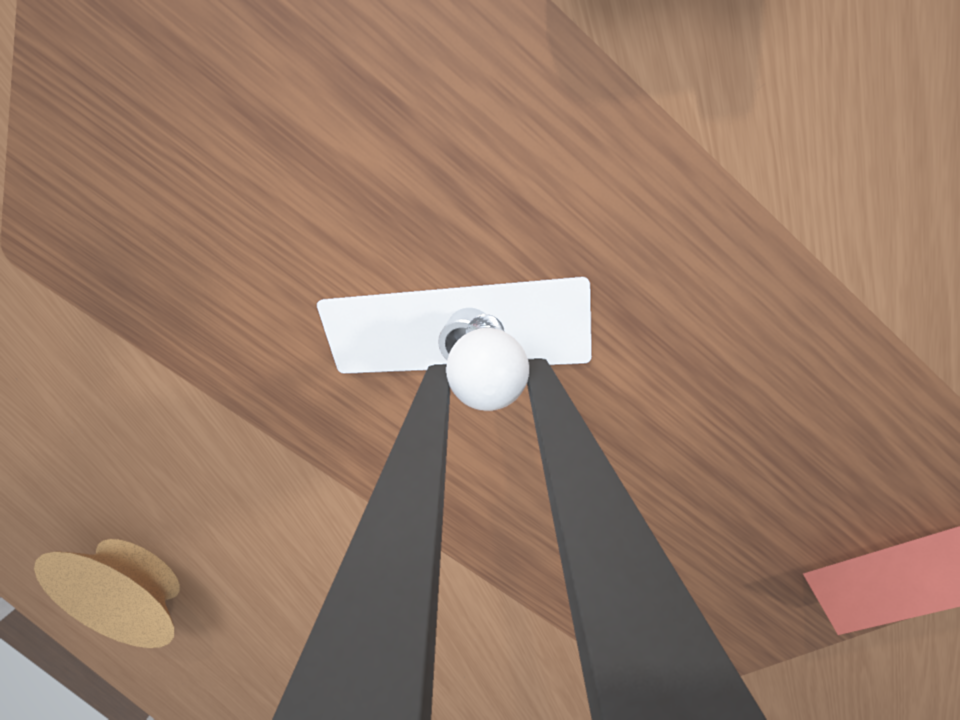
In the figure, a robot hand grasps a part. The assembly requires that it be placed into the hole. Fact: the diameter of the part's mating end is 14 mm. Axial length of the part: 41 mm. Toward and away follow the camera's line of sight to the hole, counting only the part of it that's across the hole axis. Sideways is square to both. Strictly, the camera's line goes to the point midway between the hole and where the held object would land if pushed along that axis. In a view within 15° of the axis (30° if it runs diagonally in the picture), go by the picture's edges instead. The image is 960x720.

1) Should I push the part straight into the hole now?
No. Tilt the part's rear end 10° to the left and 6° further from the camera, pivoting on its leading end. Move the part 5.2 mm to the left and 14.1 mm further from the camera. Then slide it straight in.
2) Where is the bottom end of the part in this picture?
(485, 331)
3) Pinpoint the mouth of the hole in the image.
(463, 345)
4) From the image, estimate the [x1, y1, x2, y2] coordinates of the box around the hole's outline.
[444, 327, 482, 362]
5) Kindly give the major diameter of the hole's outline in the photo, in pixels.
38 px
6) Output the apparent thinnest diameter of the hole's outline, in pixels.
34 px
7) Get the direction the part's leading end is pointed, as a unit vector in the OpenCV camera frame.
[-0.01, -0.43, 0.90]
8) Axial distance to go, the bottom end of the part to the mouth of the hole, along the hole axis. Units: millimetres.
10.6 mm
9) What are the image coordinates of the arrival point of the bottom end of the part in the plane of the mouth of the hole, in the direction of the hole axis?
(489, 321)
